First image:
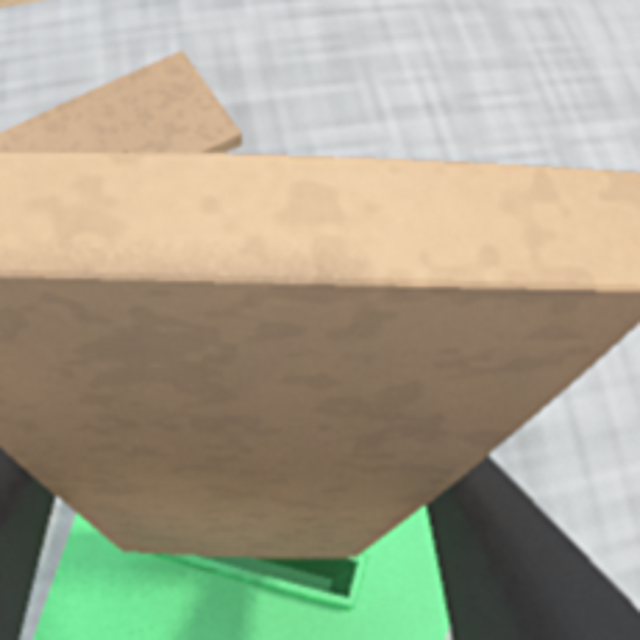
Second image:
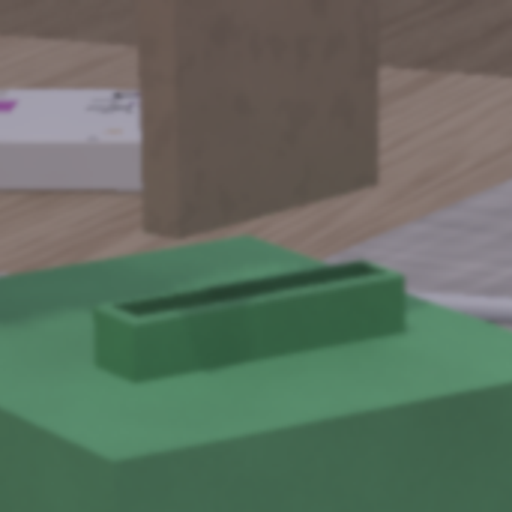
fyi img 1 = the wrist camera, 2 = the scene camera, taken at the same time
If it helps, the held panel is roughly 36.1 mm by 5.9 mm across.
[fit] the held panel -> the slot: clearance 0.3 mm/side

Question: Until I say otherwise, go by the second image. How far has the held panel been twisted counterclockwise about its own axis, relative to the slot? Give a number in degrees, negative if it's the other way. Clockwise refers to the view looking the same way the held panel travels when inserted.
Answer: 15
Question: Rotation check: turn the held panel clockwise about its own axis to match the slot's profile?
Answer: yes
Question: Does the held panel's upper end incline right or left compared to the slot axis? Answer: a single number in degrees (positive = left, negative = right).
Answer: 0
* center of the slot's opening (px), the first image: (247, 551)
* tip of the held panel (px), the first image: (239, 538)
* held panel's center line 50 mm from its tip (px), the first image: (241, 473)
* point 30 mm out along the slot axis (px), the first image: (250, 525)
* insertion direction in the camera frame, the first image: [0.01, 0.44, 0.90]
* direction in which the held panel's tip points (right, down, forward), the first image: [0.01, 0.44, 0.90]
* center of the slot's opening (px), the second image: (251, 288)
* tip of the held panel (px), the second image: (263, 208)
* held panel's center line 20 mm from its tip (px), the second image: (260, 39)
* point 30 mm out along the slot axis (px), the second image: (247, 37)
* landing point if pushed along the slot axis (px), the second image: (264, 287)
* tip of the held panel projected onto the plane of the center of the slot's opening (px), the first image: (239, 545)
